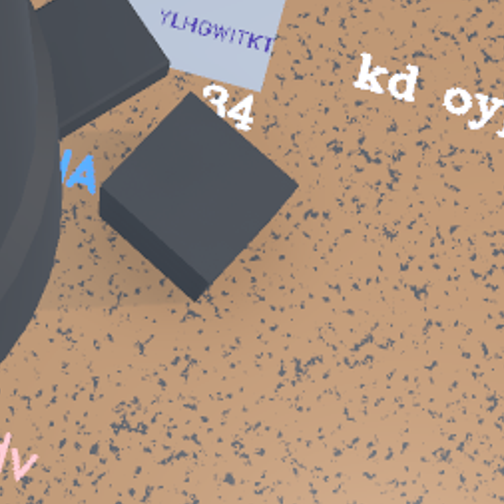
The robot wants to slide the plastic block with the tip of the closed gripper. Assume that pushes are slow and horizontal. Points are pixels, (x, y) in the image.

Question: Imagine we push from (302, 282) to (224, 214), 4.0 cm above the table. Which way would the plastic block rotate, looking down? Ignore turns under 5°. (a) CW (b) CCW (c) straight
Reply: c
